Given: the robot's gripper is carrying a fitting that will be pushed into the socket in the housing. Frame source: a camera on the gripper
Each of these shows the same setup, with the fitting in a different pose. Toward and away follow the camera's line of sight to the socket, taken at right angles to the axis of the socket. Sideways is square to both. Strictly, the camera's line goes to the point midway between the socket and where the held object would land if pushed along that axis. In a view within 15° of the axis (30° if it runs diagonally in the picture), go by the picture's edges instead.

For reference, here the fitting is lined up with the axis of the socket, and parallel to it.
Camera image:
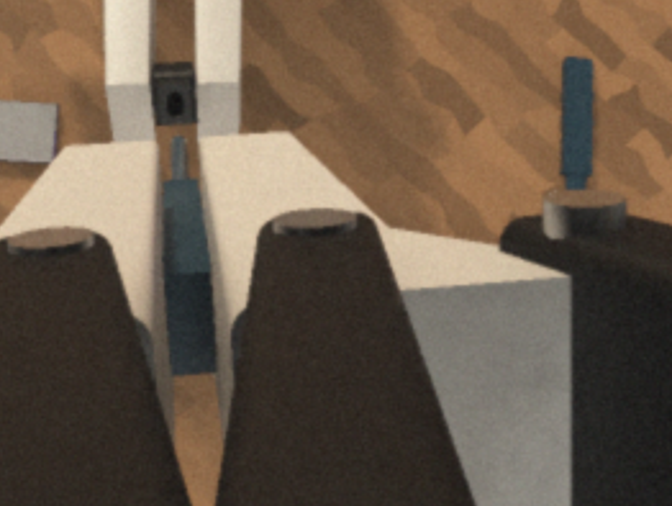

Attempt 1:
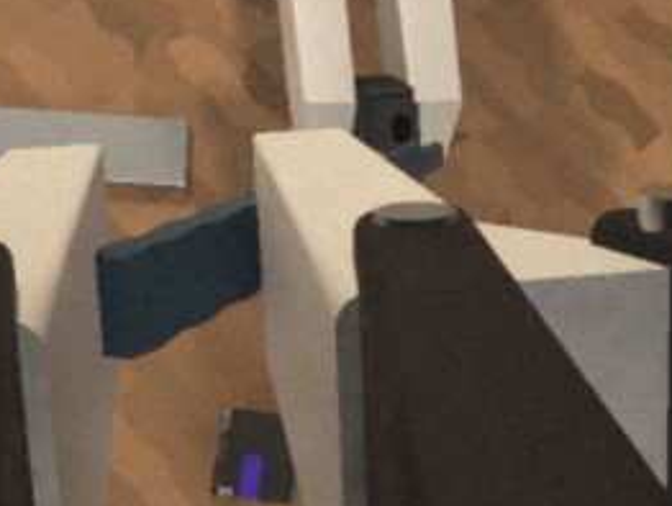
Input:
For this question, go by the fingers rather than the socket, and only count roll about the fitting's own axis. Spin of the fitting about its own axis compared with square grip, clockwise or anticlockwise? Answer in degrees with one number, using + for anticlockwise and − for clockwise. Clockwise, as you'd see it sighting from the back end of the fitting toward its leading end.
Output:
-0.6
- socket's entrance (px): [402, 128]
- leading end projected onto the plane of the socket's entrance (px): [407, 134]
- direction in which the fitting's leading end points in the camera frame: [0.42, -0.17, 0.89]

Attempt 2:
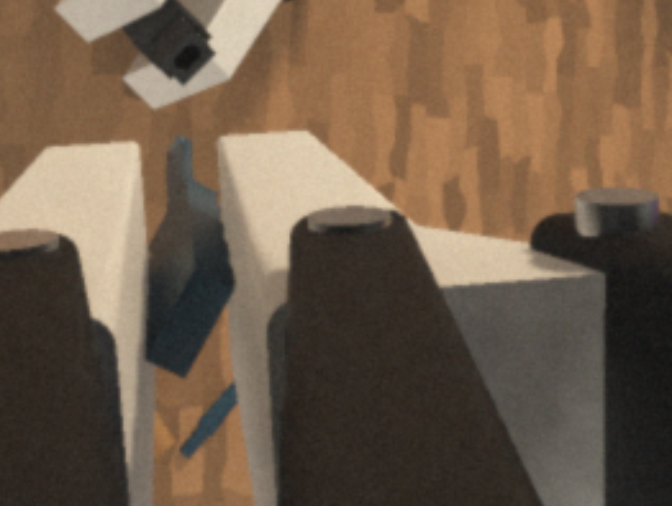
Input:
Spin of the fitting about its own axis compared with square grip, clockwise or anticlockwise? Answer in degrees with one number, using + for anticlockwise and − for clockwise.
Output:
-31.9
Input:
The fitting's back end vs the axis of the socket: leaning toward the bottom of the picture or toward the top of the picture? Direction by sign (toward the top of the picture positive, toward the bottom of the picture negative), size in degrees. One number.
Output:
11.4
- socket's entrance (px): [187, 58]
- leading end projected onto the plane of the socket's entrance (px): [146, 100]
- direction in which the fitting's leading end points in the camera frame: [-0.11, -0.19, 0.97]

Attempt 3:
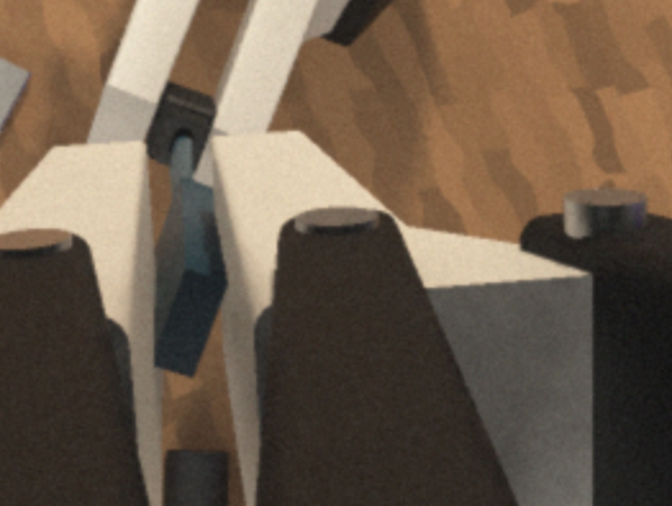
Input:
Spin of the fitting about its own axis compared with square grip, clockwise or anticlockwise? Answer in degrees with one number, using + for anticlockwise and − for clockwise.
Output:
-23.2
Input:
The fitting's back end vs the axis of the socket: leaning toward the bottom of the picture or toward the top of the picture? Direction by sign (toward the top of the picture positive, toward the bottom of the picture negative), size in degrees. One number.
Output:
0.1
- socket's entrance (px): [181, 144]
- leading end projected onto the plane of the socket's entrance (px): [180, 143]
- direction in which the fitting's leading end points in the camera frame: [-0.11, -0.19, 0.98]

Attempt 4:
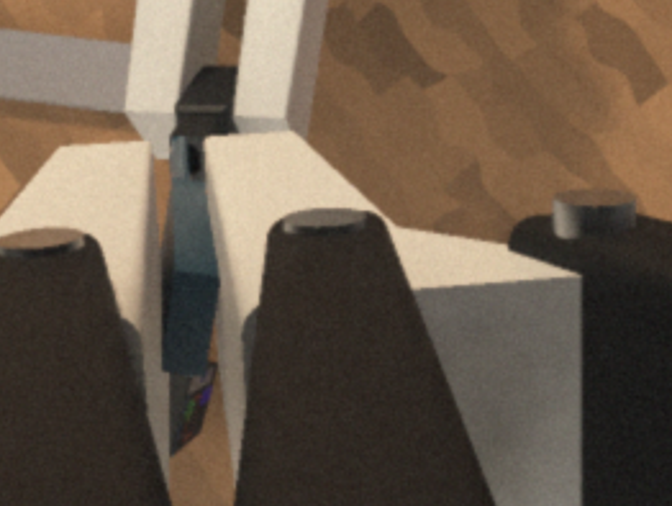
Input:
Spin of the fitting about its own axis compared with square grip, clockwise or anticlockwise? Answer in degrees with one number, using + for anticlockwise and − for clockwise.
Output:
-12.6
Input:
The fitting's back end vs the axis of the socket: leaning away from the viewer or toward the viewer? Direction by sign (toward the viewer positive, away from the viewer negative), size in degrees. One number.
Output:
17.0
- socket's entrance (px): [189, 160]
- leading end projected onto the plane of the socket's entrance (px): [188, 133]
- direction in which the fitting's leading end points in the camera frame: [-0.11, -0.19, 0.97]

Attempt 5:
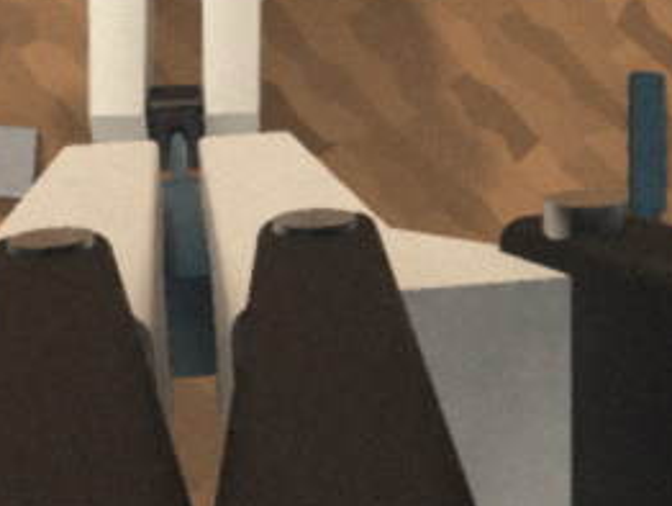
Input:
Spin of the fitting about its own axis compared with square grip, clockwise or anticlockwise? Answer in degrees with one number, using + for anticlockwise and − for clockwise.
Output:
0.0
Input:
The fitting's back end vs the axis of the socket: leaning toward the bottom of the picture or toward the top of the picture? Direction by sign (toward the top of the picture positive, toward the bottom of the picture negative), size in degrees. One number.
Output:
-0.4
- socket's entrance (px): [178, 144]
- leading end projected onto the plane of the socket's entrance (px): [178, 143]
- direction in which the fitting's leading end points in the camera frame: [-0.11, -0.20, 0.97]

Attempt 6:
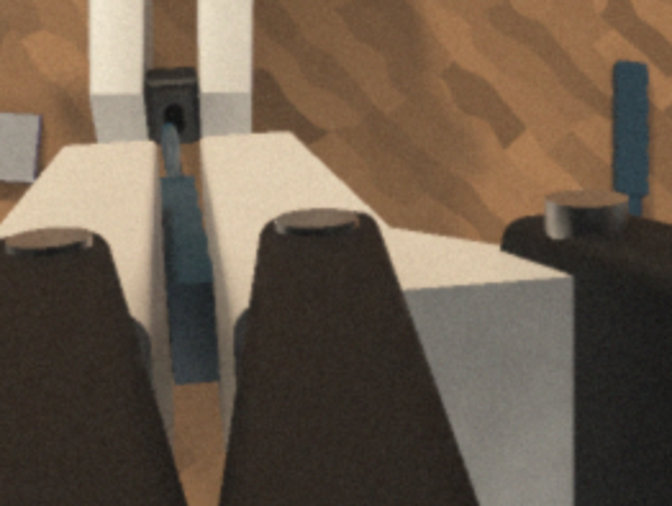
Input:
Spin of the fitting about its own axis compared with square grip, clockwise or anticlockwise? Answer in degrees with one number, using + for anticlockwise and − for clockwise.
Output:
0.0
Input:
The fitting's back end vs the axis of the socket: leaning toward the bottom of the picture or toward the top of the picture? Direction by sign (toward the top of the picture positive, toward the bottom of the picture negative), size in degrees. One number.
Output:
-2.0
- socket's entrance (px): [174, 119]
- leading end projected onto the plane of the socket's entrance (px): [169, 125]
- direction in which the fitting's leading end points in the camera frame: [-0.13, -0.22, 0.97]

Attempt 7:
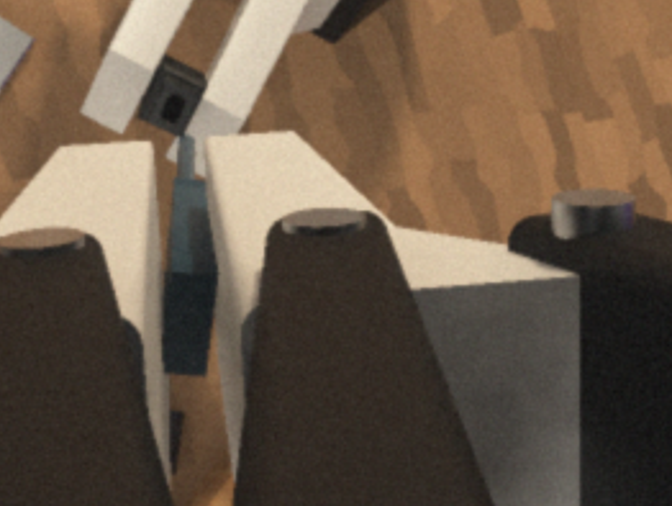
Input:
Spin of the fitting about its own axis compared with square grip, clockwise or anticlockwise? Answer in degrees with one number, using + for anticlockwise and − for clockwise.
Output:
-10.2
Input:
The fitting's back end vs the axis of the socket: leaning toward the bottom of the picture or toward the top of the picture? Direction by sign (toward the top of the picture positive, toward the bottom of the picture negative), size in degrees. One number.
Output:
-0.1
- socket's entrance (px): [173, 109]
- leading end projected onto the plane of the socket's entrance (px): [183, 125]
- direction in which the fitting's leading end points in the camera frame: [-0.10, -0.19, 0.98]
